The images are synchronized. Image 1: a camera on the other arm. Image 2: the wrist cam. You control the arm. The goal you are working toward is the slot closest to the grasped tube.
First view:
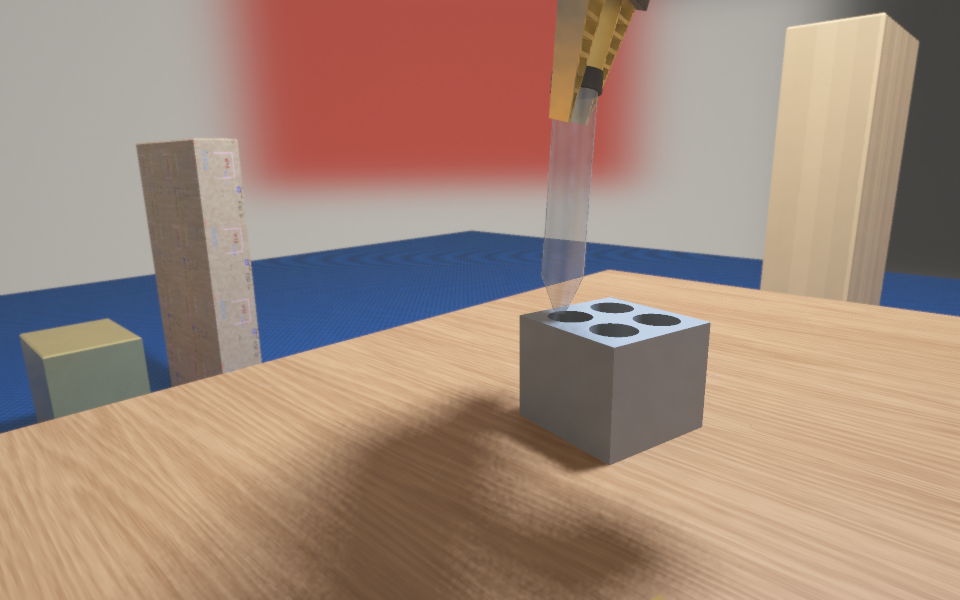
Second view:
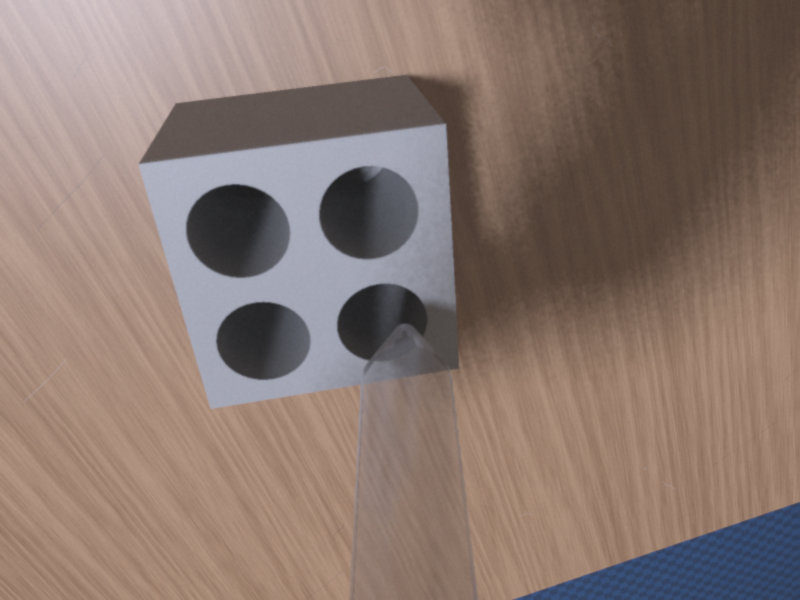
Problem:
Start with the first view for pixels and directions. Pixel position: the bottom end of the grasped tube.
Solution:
(559, 313)

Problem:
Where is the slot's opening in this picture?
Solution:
(570, 316)

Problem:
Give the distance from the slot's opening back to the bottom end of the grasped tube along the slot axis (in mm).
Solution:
1.9 mm

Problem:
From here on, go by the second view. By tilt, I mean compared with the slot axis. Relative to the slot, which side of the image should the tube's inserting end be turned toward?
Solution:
Left

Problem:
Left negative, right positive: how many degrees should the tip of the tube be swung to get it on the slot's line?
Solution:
-9°

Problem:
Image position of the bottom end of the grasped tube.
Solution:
(404, 332)

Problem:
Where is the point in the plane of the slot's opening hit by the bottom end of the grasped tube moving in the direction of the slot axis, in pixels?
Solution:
(403, 328)

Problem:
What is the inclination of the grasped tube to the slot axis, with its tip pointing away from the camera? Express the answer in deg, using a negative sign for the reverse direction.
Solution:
-3

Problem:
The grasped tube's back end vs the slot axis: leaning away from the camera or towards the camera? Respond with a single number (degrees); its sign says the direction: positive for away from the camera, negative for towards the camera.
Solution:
3

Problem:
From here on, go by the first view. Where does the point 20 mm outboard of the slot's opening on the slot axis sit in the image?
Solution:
(571, 278)

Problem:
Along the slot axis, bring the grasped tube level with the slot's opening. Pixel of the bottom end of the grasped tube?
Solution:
(559, 317)

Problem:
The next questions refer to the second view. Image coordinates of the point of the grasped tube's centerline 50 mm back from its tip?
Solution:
(409, 489)

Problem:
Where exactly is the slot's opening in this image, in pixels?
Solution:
(382, 323)

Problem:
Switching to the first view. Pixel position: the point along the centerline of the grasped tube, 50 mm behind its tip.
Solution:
(566, 214)

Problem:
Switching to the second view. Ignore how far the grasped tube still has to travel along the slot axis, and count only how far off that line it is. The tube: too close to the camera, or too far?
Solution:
Too far

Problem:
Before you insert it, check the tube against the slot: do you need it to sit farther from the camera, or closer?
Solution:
Closer

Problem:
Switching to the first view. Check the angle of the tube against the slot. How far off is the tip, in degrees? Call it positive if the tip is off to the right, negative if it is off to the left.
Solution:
-3°
